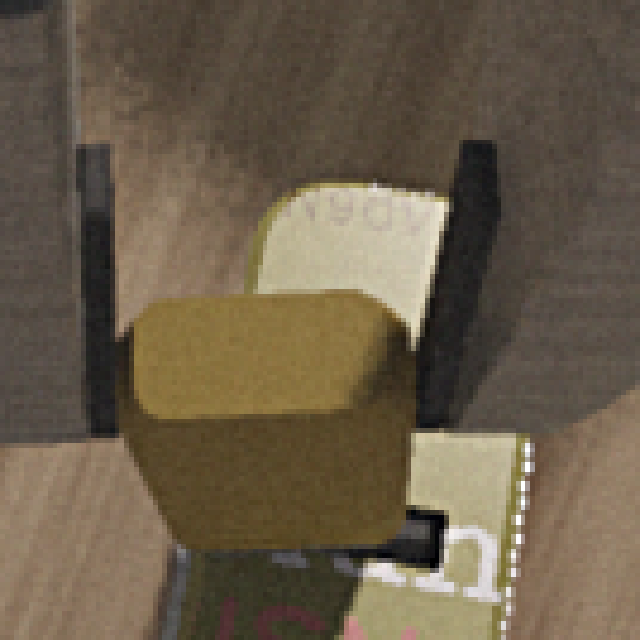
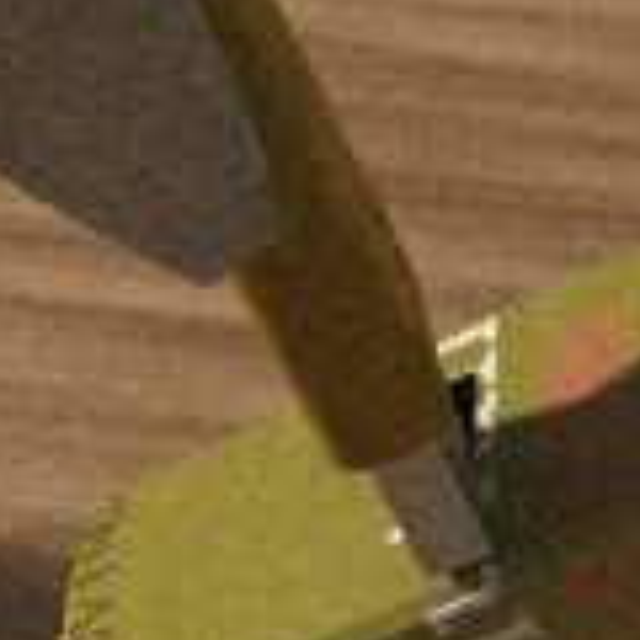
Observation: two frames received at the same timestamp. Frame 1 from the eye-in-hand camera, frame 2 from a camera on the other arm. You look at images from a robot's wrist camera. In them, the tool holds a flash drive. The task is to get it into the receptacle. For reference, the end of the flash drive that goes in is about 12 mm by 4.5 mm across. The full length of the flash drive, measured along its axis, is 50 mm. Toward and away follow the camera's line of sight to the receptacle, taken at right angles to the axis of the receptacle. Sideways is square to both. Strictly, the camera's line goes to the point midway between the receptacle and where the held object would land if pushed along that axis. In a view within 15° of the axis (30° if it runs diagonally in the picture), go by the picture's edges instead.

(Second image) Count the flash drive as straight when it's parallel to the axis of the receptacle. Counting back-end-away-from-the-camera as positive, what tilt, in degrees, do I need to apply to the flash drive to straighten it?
9 degrees
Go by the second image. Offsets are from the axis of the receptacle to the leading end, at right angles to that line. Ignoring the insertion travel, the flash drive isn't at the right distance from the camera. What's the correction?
Move it farther from the camera.
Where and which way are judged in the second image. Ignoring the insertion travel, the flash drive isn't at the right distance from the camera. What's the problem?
It's too close to the camera.
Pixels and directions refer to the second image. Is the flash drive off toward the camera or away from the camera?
toward the camera
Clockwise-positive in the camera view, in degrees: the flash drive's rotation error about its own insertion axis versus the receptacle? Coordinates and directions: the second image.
-12°
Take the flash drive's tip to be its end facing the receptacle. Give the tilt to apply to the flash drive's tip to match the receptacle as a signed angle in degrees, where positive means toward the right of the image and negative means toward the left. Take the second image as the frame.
+10°
